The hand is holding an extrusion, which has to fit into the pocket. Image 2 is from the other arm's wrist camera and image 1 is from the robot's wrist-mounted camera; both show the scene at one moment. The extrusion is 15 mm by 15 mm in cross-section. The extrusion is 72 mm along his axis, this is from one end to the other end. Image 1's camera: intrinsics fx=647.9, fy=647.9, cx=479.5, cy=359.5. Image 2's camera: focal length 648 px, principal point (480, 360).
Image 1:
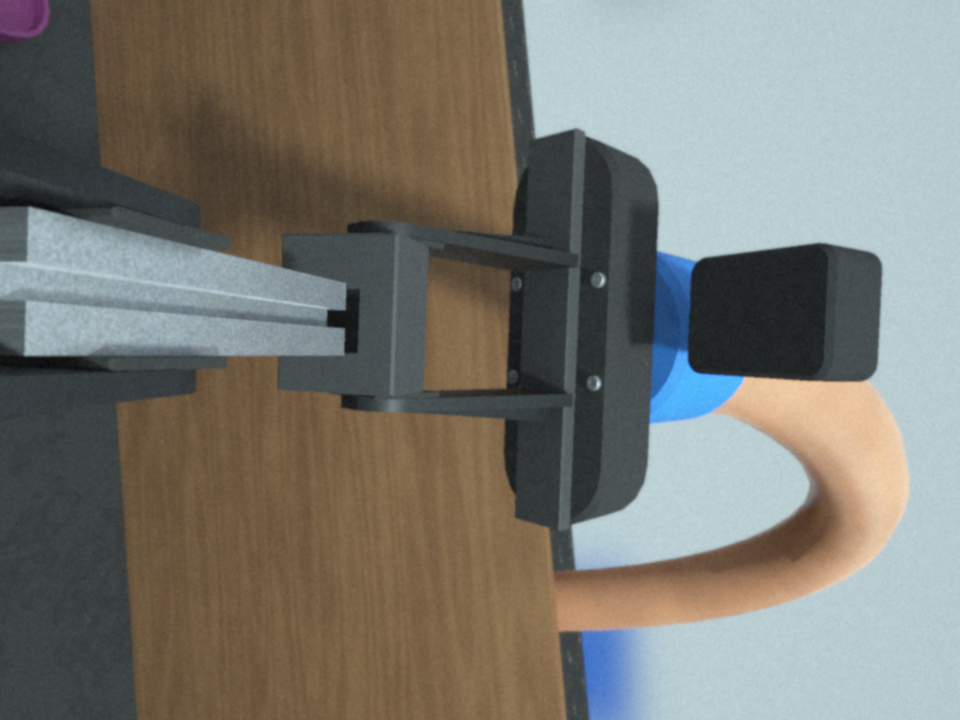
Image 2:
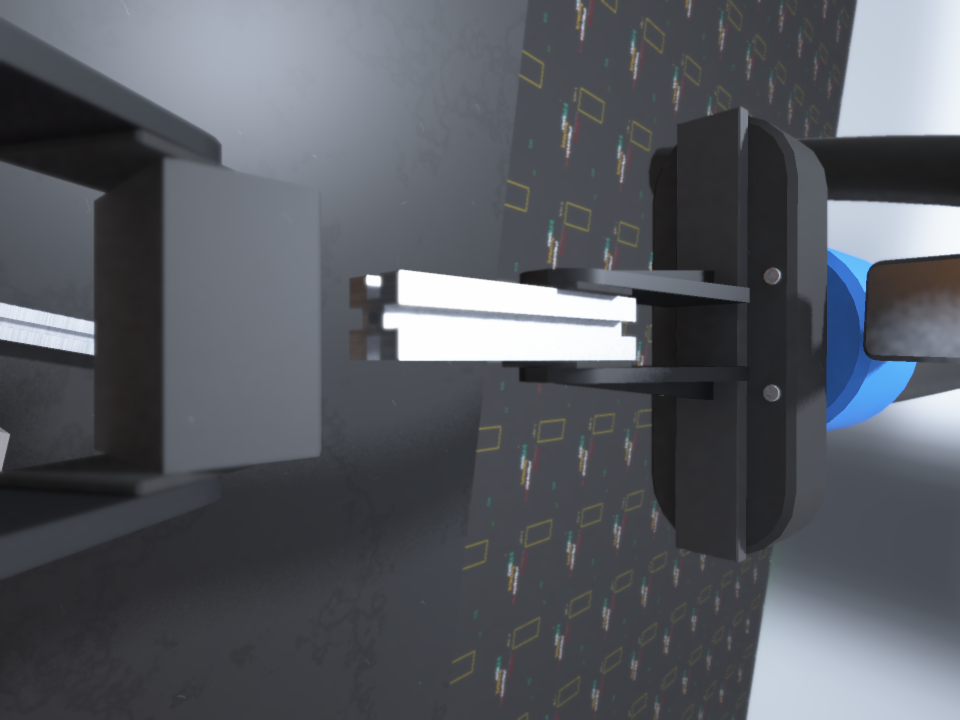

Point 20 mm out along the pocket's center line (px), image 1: (284, 315)
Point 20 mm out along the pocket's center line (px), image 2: (371, 321)
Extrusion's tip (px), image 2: (373, 317)
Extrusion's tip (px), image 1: (312, 318)
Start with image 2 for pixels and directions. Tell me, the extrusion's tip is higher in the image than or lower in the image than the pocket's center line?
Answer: Higher
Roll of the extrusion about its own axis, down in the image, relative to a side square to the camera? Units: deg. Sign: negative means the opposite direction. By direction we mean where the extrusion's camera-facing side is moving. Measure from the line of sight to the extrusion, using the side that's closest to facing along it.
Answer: -5
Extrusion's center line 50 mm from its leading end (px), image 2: (554, 327)
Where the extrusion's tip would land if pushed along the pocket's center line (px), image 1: (348, 322)
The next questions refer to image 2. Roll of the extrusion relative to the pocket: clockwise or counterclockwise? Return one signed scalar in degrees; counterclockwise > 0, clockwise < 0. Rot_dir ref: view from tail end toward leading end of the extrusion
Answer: 0
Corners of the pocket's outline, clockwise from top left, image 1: (301, 287), (360, 288), (357, 353), (299, 351)
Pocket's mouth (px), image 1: (329, 320)
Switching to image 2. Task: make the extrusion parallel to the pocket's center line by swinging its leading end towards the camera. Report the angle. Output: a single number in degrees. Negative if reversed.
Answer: 0
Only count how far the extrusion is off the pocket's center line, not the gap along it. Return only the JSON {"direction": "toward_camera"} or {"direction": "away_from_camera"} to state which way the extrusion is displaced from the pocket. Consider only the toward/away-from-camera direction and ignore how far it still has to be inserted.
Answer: {"direction": "toward_camera"}
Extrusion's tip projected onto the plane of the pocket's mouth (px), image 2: (283, 312)
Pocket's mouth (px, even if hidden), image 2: (268, 316)
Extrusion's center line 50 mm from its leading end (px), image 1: (130, 298)
